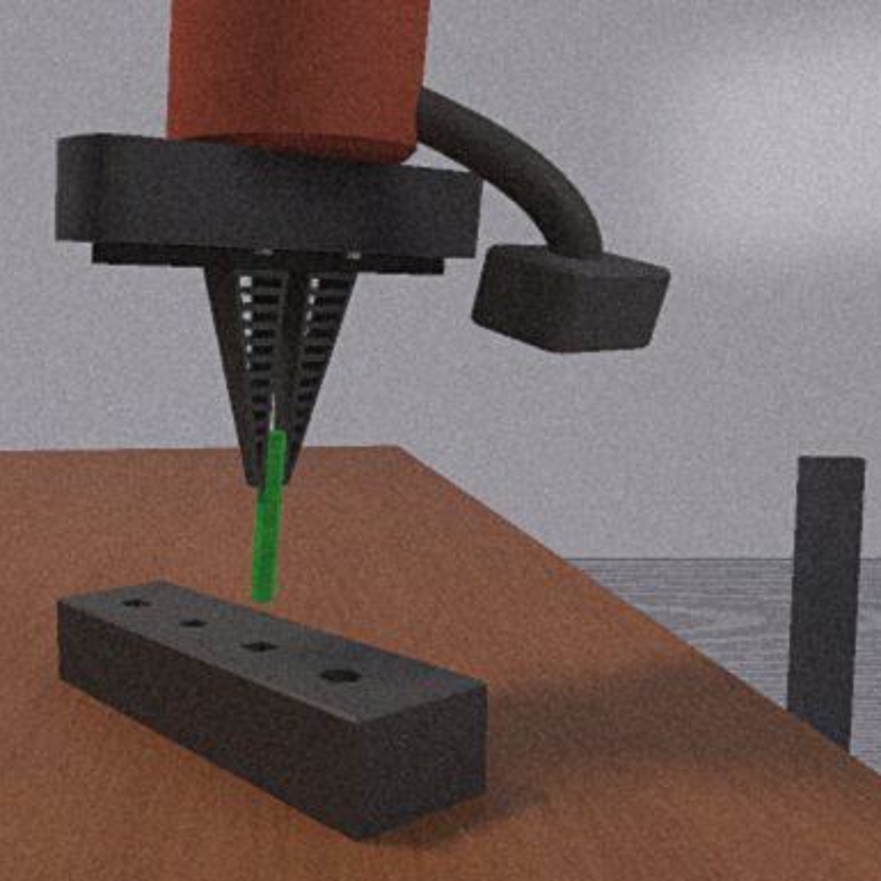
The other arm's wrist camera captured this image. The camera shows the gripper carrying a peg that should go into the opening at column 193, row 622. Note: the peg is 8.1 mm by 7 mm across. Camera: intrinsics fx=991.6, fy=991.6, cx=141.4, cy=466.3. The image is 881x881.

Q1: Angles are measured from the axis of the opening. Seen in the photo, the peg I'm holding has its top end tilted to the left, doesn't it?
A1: No
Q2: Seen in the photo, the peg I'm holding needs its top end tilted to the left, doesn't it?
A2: Yes
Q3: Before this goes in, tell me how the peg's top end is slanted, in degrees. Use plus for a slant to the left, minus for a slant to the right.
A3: -4°
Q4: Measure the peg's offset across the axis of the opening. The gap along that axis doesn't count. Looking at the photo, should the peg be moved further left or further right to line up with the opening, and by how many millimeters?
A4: Further left, 22.1 mm
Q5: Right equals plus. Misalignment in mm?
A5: 22.1 mm
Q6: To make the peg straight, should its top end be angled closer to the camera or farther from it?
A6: It should be angled farther from the camera.
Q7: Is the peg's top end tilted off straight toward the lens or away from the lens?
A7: Toward the lens, 9 degrees.
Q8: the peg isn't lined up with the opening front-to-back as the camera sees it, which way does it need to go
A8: forward, toward the camera
